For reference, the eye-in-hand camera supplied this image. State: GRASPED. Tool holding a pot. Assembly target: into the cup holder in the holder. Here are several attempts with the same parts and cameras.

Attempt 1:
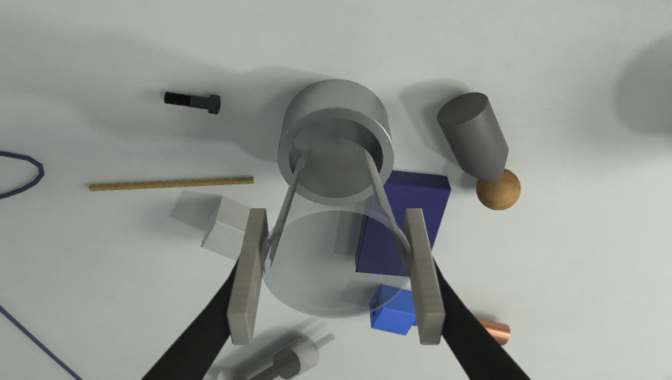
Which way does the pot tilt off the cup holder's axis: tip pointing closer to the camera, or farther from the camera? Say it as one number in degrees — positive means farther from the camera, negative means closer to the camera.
0
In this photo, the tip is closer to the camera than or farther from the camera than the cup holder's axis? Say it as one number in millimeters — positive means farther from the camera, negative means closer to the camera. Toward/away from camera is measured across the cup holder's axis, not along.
0
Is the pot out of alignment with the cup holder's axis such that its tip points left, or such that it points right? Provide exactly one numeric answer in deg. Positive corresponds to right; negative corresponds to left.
0

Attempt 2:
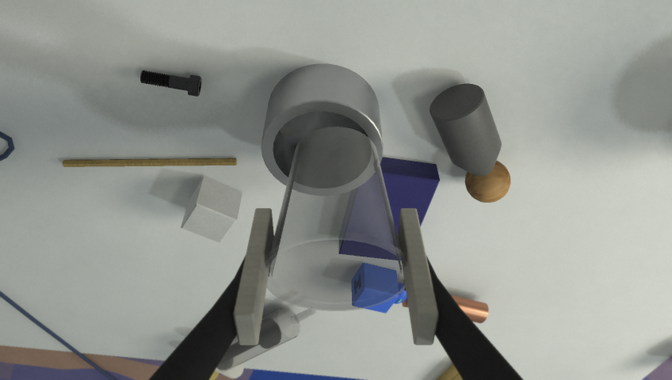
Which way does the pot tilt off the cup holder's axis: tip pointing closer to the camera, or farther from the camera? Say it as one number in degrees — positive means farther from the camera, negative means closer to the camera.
-8
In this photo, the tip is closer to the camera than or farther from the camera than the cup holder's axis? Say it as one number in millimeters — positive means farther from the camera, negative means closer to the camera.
-2
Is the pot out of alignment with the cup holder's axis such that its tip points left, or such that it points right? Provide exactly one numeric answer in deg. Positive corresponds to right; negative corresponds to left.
0

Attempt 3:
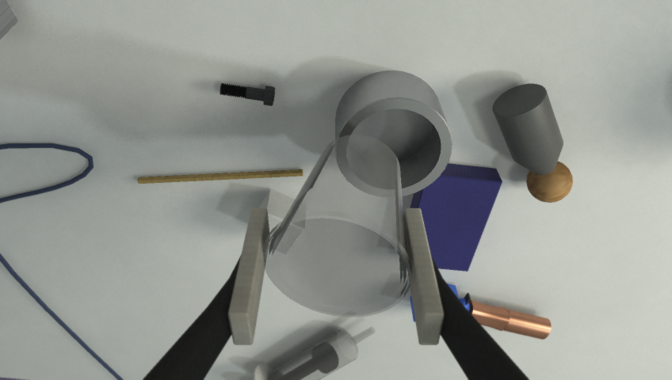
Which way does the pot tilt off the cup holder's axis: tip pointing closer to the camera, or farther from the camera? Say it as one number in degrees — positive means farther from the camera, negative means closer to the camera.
-3
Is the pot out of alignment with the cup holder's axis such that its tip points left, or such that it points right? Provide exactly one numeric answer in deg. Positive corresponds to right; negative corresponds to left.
11
